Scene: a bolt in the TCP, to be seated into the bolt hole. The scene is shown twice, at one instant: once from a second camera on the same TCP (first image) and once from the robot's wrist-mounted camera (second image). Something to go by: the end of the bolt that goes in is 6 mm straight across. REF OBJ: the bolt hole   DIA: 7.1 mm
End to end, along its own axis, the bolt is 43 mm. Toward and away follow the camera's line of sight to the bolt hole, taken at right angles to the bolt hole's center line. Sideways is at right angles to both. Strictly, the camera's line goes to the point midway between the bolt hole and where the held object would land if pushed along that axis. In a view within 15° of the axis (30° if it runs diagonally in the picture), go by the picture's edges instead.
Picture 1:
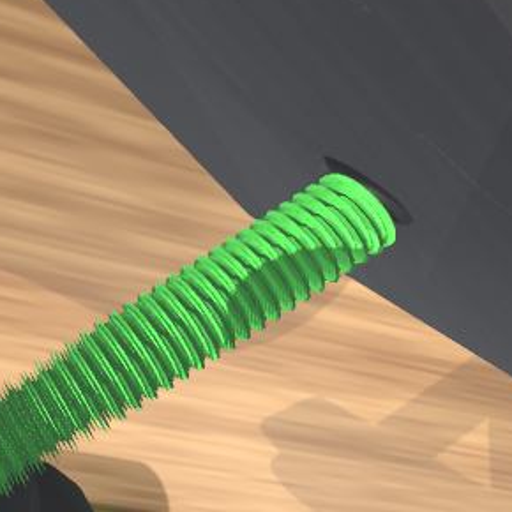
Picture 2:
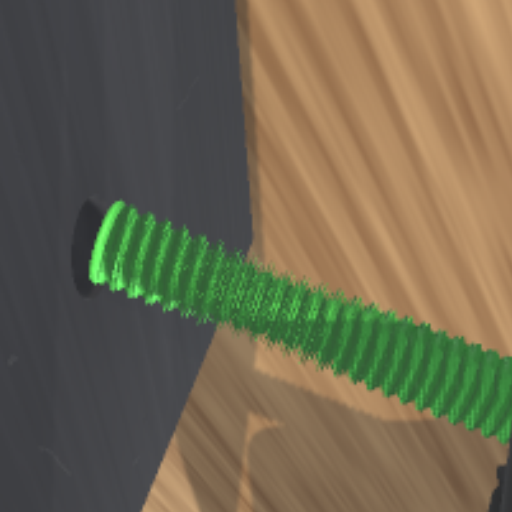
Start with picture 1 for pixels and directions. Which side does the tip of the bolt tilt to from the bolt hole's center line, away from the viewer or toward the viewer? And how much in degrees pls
Away, 14°
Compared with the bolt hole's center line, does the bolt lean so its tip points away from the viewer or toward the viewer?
Away
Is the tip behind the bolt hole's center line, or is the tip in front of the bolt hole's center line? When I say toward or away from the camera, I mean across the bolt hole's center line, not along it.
Behind
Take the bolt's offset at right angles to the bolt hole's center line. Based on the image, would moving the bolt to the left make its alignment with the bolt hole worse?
No
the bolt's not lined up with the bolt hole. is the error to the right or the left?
to the right
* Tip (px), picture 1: (360, 207)
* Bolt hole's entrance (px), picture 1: (362, 189)
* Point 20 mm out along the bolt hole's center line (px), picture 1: (180, 396)
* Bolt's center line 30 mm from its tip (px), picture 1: (11, 433)
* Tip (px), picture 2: (103, 240)
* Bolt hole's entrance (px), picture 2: (93, 248)
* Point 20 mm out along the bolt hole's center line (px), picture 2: (378, 286)
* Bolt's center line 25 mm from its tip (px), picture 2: (440, 374)
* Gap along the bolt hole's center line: 1.0 mm
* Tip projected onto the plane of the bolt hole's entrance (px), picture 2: (90, 238)
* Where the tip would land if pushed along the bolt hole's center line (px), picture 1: (369, 197)
